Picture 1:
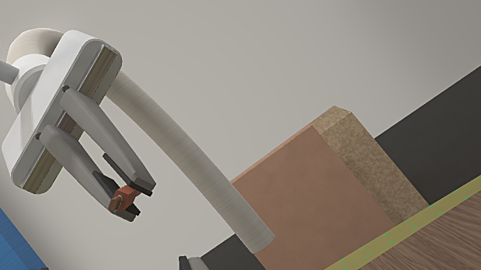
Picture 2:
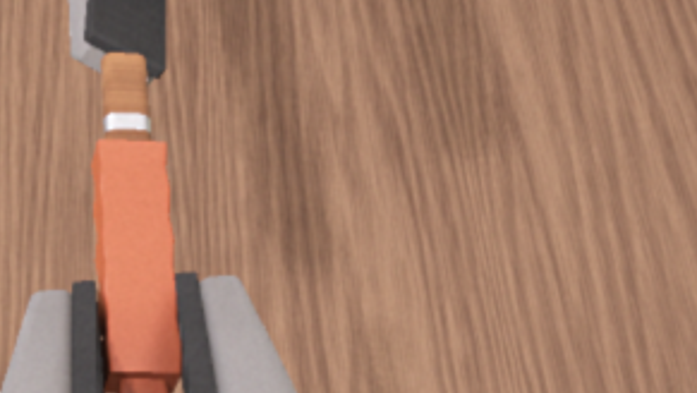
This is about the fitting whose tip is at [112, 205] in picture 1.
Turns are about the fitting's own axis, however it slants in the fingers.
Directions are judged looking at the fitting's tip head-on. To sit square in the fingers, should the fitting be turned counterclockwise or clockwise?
clockwise

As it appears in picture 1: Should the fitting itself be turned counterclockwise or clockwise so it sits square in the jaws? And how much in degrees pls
clockwise, 11 degrees
